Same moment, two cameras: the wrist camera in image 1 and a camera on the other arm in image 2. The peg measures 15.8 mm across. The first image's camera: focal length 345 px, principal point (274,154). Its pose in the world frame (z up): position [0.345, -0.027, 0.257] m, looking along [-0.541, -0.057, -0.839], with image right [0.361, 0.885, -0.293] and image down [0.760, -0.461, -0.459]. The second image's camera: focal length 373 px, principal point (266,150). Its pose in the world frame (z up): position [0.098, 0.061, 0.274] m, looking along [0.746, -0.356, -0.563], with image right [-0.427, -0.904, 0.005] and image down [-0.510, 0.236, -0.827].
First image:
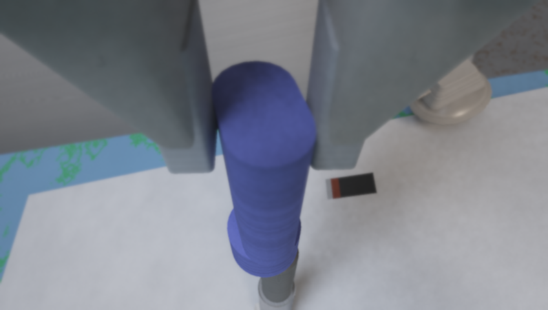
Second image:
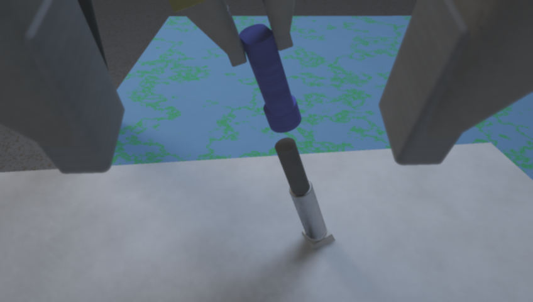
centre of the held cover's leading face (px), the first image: (264,243)
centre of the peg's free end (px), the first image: (279,252)
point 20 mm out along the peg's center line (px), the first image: (280,232)
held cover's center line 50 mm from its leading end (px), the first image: (262,164)
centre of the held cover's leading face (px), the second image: (285,122)
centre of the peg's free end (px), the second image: (284,144)
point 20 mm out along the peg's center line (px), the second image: (277,124)
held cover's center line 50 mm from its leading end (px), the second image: (265,61)
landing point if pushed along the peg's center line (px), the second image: (291,139)
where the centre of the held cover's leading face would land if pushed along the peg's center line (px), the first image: (265,260)

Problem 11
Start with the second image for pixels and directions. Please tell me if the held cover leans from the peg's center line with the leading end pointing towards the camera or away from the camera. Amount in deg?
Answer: 0°

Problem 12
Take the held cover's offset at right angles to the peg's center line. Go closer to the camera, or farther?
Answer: Closer.

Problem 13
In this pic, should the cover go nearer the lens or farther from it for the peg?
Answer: Nearer

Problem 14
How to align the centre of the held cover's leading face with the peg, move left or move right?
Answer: left

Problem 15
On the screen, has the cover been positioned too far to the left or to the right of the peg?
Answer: It has been positioned too far to the right.

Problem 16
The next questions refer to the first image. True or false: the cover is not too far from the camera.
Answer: True

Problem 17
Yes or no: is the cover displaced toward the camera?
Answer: Yes
